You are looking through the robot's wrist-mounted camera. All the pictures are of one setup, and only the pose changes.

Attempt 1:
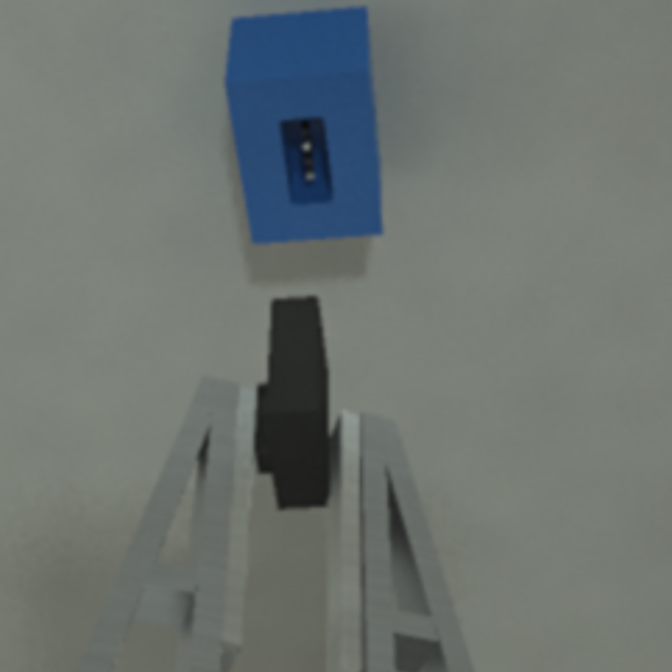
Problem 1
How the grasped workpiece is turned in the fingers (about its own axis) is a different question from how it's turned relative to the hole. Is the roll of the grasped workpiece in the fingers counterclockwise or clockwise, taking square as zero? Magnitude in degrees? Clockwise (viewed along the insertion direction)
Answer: Counterclockwise, 23°

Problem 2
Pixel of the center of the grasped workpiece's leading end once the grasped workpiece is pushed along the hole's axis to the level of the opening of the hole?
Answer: (306, 162)

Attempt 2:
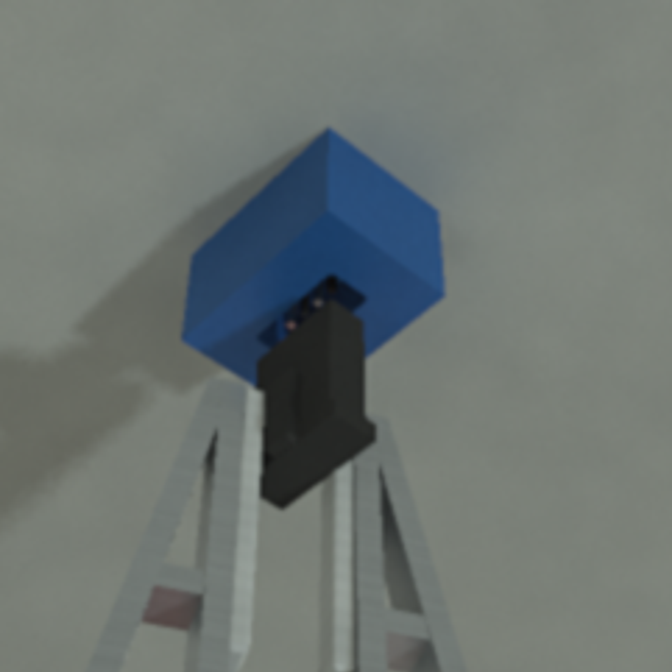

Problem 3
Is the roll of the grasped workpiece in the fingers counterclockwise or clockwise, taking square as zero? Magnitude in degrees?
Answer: Clockwise, 24°

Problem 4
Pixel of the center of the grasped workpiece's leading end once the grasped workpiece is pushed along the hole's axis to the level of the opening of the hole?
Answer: (310, 318)

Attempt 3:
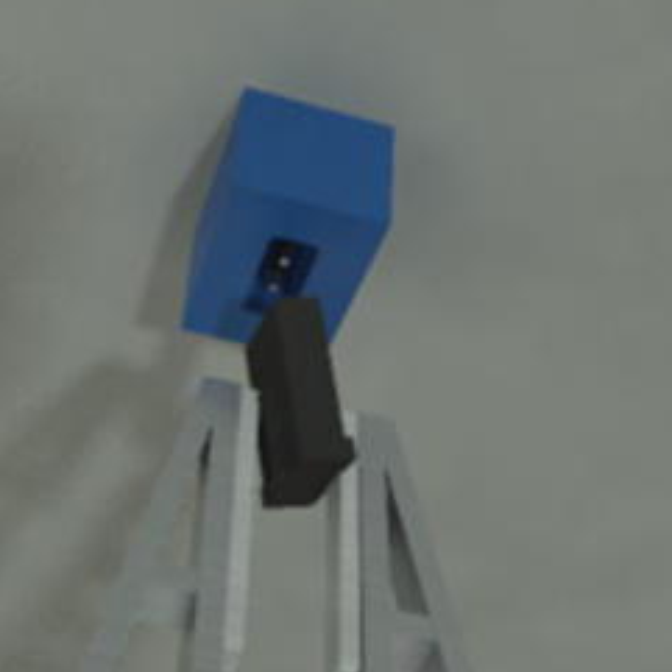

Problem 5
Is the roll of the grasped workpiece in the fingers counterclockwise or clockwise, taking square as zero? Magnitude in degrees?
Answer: Clockwise, 2°

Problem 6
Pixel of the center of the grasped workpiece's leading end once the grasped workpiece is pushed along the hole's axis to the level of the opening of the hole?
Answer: (285, 267)
